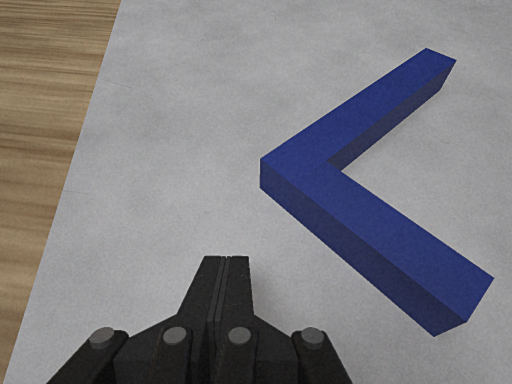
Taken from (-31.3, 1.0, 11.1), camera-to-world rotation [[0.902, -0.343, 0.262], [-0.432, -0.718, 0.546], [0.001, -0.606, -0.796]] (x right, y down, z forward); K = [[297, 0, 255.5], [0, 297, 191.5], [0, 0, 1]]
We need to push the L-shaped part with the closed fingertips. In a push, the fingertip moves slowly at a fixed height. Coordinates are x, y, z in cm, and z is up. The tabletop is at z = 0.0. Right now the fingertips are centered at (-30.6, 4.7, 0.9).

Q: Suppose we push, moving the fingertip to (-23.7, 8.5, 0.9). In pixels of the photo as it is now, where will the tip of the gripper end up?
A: (331, 153)

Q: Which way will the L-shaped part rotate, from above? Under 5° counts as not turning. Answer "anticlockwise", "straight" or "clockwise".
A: clockwise

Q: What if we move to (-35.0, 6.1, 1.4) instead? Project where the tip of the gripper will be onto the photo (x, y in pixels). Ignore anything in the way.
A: (85, 299)

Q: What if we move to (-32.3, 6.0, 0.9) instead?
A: (171, 272)

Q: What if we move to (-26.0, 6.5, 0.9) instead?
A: (313, 200)

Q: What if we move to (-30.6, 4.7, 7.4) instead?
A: (198, 153)

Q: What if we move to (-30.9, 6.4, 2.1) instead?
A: (200, 231)
